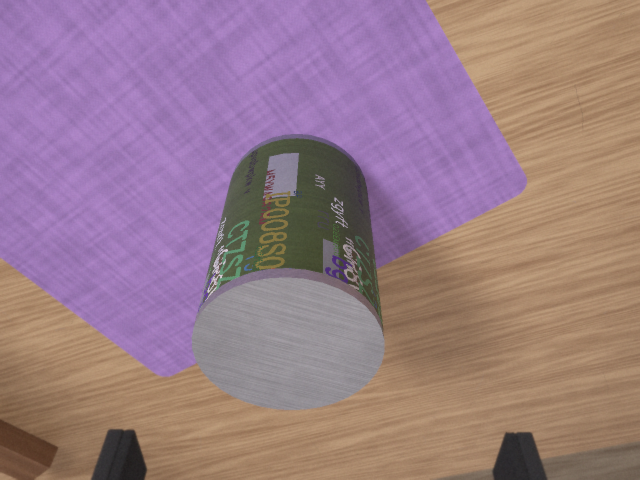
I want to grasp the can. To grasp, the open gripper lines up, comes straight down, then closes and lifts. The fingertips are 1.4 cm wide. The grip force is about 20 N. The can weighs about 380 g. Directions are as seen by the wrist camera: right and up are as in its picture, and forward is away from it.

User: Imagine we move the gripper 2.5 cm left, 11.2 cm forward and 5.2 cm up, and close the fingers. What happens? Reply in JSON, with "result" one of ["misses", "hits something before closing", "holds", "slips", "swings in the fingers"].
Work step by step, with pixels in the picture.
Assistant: Open fingertips: (165, 219) and (349, 220)
Their height above the table: 7.0 cm
Way in: a finger hits the can at (354, 296).
Answer: {"result": "hits something before closing"}

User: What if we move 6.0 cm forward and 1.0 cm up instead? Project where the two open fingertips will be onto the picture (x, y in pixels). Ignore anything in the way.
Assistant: (201, 348) and (438, 350)

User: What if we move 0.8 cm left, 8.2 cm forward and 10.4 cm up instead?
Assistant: (190, 71) and (401, 72)

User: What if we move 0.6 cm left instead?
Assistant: (112, 449) and (467, 451)
